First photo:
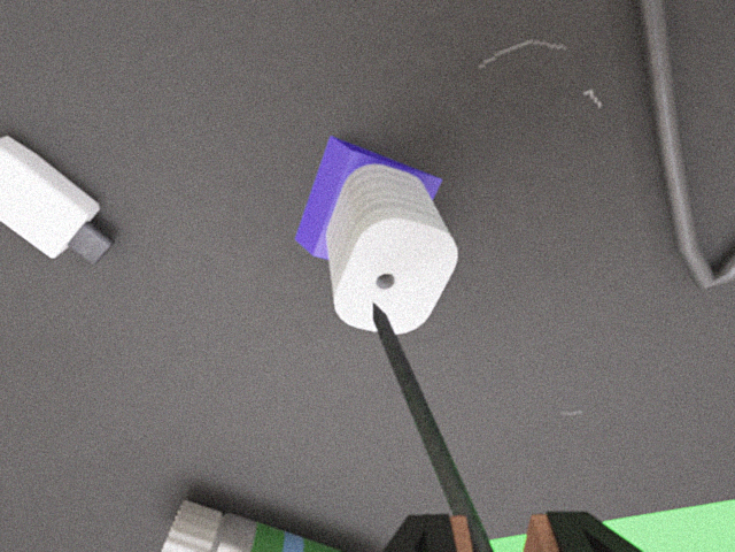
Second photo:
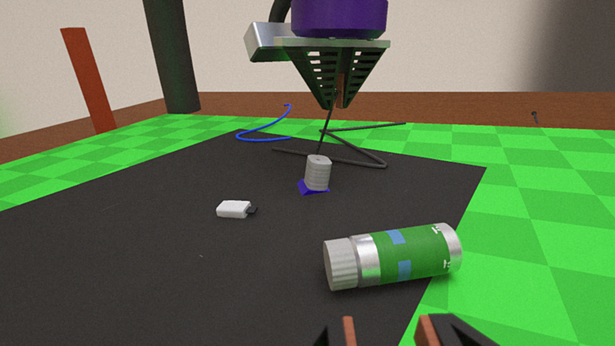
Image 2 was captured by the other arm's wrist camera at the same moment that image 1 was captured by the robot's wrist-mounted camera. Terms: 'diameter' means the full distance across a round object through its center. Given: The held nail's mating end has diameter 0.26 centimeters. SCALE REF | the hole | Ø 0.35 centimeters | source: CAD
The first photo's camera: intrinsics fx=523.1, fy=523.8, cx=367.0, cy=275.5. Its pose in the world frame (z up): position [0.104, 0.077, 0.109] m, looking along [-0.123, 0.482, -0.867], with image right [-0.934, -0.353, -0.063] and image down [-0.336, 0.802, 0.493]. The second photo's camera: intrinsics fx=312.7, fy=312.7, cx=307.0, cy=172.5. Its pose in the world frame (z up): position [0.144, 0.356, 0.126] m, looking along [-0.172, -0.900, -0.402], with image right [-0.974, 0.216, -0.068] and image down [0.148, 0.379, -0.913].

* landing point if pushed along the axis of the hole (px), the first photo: [369, 285]
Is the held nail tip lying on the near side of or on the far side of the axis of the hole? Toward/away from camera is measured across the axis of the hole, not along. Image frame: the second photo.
near side
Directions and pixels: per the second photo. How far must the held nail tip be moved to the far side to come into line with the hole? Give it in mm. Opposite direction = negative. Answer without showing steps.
2.1
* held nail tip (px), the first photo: [373, 302]
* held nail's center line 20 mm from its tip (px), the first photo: [413, 396]
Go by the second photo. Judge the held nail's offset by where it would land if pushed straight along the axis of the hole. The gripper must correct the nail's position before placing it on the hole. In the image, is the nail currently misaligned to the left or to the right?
To the left
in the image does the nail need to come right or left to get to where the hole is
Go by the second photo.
right
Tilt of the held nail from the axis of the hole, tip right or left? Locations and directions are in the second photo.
left
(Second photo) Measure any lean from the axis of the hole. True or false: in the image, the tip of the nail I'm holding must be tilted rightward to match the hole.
True
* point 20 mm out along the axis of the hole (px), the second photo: [321, 136]
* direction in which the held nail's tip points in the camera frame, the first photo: [-0.27, -0.60, 0.76]
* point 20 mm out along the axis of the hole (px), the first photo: [408, 362]
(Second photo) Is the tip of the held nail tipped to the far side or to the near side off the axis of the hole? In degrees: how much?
2° to the near side
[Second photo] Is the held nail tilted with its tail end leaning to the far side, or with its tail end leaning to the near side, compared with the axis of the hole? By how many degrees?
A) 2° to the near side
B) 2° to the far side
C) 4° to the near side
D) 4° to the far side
B
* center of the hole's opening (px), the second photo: [318, 159]
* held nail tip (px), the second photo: [316, 154]
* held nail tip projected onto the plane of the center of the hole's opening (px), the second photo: [315, 160]
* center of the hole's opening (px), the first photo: [386, 282]
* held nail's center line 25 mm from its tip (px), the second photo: [325, 125]
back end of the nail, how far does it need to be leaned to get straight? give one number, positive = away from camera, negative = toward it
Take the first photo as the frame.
-6°
